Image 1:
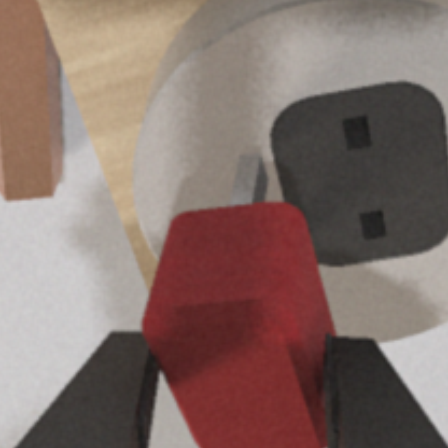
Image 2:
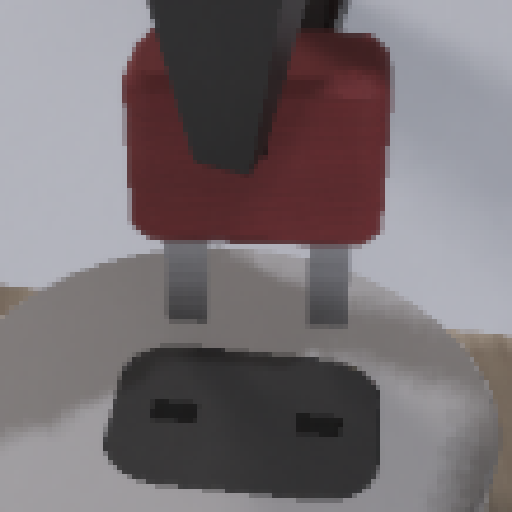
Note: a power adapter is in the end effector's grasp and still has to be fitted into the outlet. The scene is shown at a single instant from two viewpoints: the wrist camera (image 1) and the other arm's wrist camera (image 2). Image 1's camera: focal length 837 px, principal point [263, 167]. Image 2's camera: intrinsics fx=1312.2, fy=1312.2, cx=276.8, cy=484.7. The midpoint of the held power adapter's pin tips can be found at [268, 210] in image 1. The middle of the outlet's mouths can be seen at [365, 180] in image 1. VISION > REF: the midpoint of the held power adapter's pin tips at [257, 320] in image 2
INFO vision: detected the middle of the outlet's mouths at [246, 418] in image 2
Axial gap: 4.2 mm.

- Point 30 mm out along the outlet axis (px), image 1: [382, 284]
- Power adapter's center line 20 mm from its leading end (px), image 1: [256, 286]
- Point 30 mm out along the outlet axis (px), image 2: [257, 251]
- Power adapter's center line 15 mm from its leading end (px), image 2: [258, 234]
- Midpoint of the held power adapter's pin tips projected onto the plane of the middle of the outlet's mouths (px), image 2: [256, 341]
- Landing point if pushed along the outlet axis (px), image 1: [268, 197]
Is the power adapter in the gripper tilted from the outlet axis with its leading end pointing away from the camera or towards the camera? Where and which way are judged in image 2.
Towards
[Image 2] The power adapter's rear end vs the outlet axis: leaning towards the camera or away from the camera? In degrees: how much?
Away, 6.7°
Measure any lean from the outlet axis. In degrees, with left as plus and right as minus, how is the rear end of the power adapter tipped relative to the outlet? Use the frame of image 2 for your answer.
+3.2°
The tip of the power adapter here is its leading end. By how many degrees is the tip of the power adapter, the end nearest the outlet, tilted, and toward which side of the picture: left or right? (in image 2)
3.2° to the right
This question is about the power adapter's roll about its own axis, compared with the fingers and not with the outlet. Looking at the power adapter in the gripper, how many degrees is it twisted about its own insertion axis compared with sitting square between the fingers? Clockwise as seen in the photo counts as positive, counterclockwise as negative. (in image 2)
-15.2°
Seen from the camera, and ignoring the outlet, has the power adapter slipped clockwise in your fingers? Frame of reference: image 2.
No
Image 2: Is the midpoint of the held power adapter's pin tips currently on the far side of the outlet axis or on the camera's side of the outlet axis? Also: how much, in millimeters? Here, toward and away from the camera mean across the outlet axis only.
Far side, 19 mm
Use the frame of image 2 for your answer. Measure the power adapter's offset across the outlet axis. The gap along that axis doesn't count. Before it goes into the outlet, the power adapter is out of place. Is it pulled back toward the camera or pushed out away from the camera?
Pushed out
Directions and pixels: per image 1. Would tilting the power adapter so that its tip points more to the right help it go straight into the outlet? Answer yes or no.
no
